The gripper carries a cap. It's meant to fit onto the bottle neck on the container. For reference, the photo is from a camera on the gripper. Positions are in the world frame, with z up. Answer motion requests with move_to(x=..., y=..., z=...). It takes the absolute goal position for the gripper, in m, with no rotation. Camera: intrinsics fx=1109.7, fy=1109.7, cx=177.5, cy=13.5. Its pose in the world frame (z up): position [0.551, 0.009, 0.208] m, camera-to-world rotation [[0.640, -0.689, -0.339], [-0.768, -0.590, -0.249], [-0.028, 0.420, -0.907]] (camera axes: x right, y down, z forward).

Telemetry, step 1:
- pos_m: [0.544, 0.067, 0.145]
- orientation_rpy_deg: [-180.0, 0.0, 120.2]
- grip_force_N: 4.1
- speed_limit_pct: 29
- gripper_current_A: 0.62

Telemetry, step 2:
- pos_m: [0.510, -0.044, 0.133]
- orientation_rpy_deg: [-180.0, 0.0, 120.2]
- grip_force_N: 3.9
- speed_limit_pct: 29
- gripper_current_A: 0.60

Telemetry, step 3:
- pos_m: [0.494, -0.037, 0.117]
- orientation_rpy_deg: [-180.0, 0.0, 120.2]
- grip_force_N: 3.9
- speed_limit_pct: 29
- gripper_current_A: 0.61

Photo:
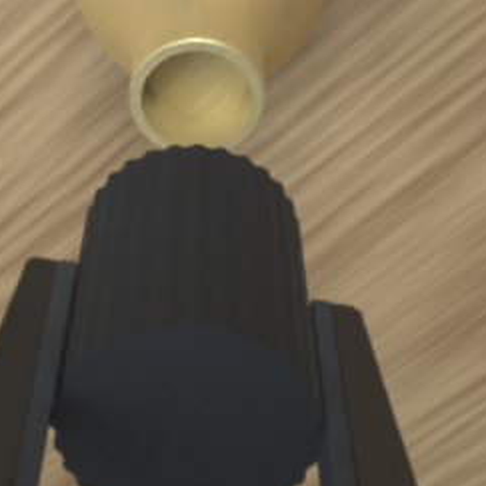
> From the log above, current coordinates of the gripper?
[0.494, -0.037, 0.117]
